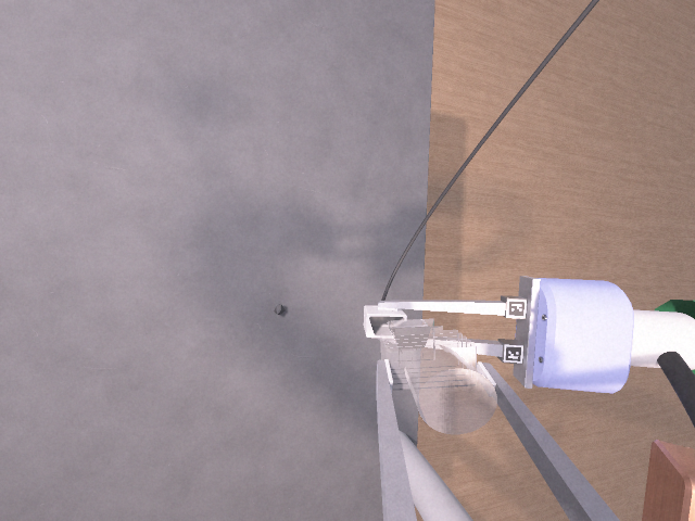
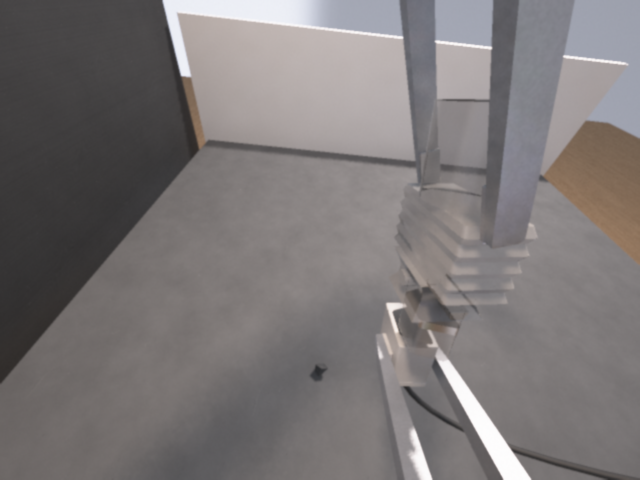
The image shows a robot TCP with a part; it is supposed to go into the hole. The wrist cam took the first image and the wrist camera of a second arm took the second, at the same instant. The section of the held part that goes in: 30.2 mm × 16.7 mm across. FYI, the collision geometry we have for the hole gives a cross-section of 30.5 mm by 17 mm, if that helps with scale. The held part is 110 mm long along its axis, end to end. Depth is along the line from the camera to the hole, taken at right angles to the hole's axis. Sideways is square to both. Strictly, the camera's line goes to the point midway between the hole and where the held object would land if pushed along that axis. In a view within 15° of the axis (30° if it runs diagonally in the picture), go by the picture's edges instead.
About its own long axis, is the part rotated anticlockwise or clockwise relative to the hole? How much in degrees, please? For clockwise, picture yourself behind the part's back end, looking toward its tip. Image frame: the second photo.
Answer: Anticlockwise, 5°

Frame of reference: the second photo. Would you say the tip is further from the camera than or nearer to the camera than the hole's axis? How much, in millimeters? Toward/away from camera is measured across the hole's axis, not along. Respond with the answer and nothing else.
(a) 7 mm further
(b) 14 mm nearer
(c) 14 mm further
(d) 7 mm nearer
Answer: b

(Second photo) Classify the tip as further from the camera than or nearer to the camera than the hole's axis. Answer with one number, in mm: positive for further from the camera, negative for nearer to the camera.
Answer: -14

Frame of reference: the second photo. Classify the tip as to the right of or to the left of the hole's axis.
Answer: Right
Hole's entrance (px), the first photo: (386, 326)
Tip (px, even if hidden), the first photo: (405, 329)
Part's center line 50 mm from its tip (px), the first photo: (421, 351)
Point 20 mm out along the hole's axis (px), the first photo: (390, 333)
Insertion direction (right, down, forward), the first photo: [-0.01, -0.06, 1.00]
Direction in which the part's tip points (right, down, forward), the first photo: [-0.01, -0.06, 1.00]
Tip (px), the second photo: (418, 338)
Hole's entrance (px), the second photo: (409, 322)
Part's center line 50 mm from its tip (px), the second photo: (442, 256)
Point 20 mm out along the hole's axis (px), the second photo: (416, 295)
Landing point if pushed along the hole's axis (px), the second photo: (417, 343)
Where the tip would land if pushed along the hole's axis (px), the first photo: (404, 327)
